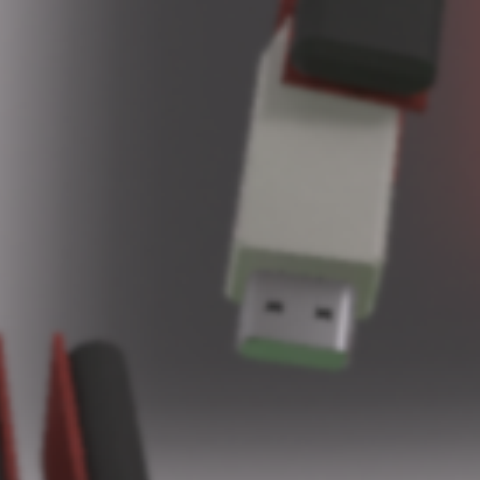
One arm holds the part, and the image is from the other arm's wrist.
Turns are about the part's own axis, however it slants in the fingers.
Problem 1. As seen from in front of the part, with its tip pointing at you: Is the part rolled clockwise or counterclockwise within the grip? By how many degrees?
Counterclockwise, 7 degrees
